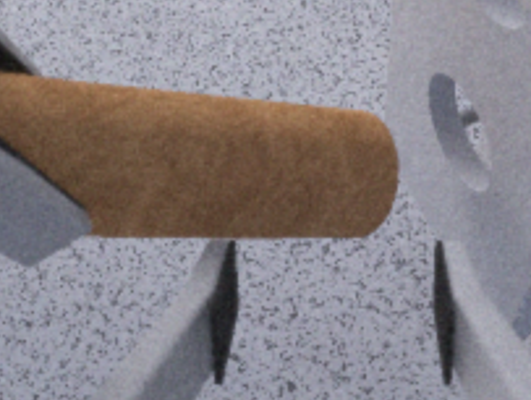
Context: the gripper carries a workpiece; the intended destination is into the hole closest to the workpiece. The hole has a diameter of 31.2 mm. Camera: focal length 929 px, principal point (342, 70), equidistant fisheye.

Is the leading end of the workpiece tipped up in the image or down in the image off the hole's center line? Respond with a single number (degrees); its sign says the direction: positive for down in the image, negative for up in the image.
18

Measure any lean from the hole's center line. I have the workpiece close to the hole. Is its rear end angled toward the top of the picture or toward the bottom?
Top

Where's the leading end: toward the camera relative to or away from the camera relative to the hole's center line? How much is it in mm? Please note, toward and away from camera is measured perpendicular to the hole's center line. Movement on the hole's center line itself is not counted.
0 mm

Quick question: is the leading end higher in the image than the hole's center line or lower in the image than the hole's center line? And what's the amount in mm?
0 mm

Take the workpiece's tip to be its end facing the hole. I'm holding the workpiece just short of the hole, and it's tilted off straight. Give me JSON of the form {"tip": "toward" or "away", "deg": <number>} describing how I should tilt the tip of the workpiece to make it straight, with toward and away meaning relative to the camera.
{"tip": "toward", "deg": 28}

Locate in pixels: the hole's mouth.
(458, 132)

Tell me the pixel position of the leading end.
(356, 173)

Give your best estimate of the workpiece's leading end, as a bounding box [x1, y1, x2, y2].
[317, 110, 399, 237]

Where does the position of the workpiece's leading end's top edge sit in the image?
(347, 113)

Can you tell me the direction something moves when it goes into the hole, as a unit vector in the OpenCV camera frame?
[0.90, -0.33, 0.27]

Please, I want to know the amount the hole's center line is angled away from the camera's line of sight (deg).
69 degrees

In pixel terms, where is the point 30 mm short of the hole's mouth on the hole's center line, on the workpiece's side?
(348, 177)

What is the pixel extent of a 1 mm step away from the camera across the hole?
1.5

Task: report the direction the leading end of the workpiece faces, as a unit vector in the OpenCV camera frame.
[0.78, 0.10, 0.62]

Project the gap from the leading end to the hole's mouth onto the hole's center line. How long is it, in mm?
28 mm

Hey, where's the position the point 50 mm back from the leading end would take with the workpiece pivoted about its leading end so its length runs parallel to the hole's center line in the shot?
(156, 250)

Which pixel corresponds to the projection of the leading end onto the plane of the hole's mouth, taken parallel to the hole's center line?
(459, 132)
